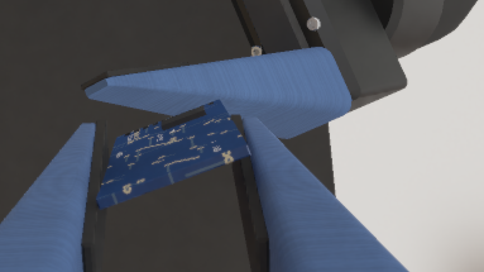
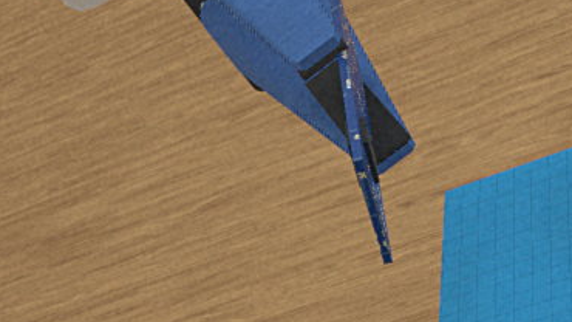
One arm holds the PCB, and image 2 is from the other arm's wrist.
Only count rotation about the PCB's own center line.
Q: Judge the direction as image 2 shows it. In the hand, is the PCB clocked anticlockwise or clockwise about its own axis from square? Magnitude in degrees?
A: 18° clockwise
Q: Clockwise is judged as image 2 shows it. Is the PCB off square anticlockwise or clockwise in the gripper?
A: Clockwise
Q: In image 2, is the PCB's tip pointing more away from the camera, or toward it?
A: Toward
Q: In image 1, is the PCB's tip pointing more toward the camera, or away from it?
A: Away
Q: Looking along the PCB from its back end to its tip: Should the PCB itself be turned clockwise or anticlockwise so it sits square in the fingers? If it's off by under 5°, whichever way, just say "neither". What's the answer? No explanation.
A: Clockwise
